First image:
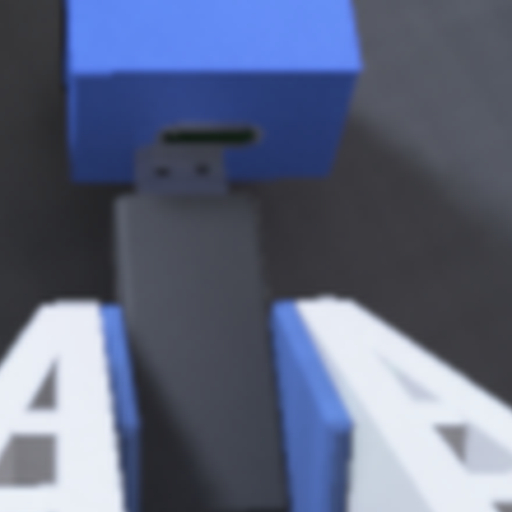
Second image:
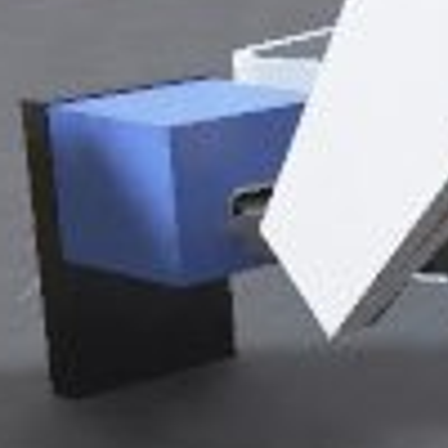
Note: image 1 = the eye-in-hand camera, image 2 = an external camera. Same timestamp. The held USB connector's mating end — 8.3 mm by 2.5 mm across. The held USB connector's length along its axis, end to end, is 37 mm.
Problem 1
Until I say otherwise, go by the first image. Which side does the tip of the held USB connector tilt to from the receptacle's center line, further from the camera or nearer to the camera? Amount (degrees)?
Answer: Further, 5 degrees
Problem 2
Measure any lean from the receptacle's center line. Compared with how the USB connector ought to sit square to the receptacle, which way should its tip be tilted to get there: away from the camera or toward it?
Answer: Toward it
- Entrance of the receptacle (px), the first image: (209, 136)
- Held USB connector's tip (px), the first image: (178, 150)
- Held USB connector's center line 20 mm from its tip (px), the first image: (195, 336)
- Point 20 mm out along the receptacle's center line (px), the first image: (225, 333)
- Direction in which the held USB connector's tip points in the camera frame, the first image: [-0.02, -0.85, 0.53]
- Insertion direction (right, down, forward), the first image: [-0.02, -0.89, 0.45]
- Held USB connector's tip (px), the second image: (245, 223)
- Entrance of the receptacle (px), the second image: (260, 201)
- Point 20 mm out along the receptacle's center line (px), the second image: (378, 224)
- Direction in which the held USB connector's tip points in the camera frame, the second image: [-0.75, -0.14, 0.65]
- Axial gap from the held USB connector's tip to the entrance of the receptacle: 0 mm
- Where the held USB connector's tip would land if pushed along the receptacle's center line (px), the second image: (243, 222)
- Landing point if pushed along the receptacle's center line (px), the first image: (178, 148)
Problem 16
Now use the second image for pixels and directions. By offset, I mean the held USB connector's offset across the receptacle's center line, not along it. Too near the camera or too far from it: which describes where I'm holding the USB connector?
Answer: Too near the camera.
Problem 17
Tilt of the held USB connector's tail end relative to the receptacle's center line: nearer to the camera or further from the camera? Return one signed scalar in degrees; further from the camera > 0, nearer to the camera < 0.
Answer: -1
